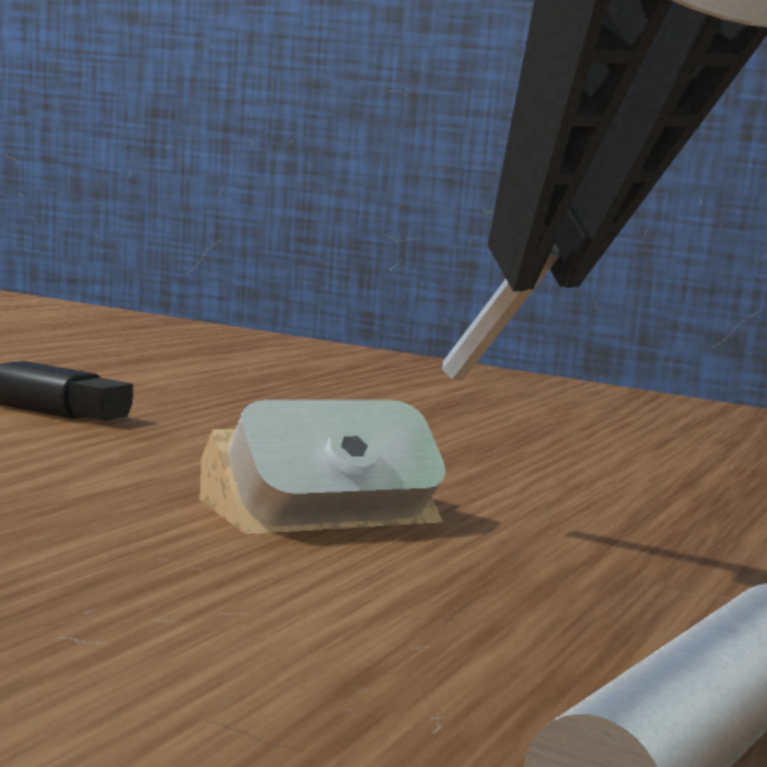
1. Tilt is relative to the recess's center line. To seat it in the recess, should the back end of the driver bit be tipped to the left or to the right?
left

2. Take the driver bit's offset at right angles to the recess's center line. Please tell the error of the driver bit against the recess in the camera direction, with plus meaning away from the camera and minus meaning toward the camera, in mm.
+34.2 mm

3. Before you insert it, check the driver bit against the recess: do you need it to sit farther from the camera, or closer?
Closer

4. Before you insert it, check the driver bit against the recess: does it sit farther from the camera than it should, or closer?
Farther

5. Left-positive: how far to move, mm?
14.1 mm

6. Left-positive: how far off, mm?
-14.1 mm

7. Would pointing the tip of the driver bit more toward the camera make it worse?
Yes
